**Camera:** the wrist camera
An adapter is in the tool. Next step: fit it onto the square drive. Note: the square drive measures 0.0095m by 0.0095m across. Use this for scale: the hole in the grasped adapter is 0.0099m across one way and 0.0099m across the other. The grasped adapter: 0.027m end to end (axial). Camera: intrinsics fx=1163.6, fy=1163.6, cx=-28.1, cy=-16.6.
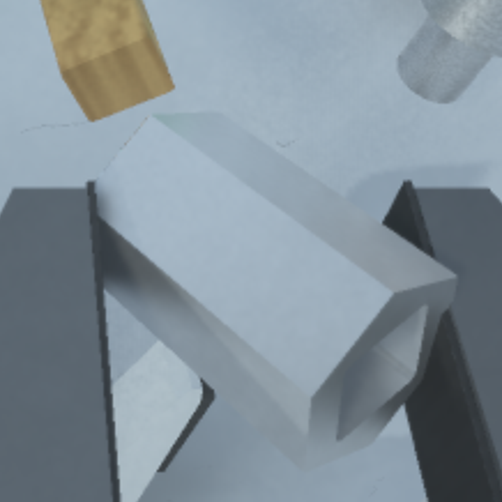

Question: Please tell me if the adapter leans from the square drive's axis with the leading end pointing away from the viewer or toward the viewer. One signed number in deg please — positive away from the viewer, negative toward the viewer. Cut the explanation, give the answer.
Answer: 4

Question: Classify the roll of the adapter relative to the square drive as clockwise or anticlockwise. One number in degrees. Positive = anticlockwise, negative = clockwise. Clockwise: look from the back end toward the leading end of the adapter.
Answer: -21

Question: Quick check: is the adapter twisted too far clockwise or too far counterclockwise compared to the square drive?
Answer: clockwise

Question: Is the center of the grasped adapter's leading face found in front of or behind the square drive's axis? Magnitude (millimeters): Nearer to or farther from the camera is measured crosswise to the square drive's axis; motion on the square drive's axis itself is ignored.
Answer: 3.5 mm behind

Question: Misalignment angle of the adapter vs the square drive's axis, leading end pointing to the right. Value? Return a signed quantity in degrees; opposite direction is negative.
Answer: -29

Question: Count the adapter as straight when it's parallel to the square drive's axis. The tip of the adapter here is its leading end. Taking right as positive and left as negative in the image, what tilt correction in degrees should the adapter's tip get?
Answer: 29°
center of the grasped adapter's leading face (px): (150, 189)
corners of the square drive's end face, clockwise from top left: (58, 72), (149, 35), (176, 89), (90, 123)
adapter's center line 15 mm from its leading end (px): (269, 284)
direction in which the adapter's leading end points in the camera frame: [-0.58, -0.42, 0.70]
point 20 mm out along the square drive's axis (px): (175, 253)
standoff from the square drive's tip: 10.9 mm
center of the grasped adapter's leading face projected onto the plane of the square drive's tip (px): (122, 102)
